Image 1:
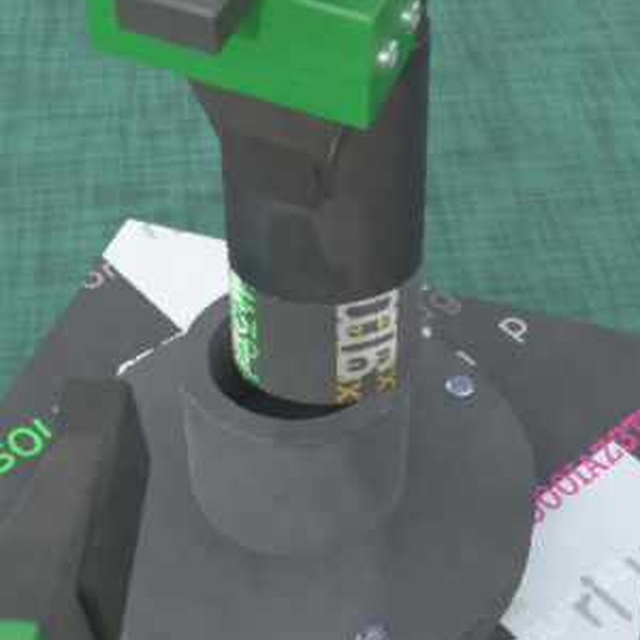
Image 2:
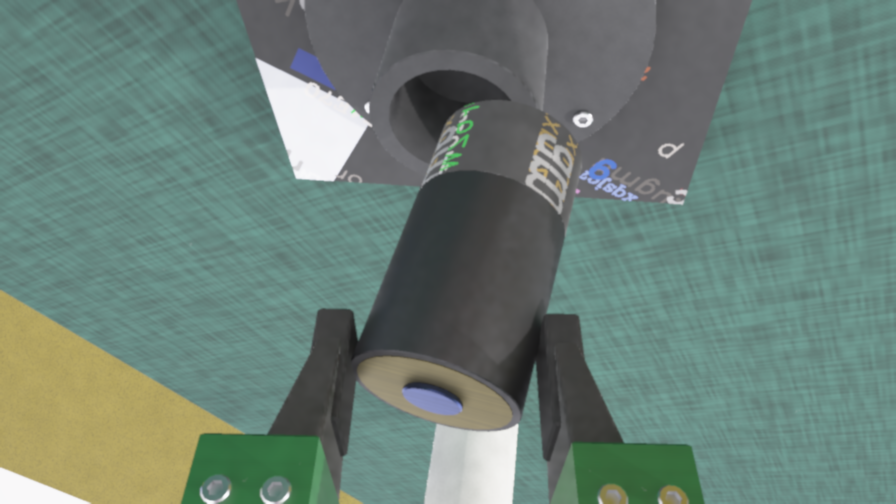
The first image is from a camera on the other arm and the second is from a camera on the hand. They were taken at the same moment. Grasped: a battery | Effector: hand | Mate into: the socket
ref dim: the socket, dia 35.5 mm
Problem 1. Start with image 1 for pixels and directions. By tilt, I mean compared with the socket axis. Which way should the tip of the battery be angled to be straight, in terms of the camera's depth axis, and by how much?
Away from the camera, 9°
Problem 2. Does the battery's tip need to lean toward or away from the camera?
It needs to lean away from the camera.
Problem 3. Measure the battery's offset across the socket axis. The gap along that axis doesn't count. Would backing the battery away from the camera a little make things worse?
No
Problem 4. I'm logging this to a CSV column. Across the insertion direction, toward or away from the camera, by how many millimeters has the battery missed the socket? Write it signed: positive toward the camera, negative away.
19.9
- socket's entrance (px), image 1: (296, 352)
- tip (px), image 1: (327, 346)
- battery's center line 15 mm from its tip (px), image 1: (326, 276)
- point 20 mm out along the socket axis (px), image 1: (294, 279)
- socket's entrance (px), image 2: (453, 124)
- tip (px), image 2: (510, 152)
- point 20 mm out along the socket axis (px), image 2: (443, 178)
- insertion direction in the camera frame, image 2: [0.14, -0.79, 0.60]
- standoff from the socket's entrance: 22.0 mm
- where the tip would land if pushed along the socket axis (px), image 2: (518, 91)
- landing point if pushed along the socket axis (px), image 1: (326, 428)
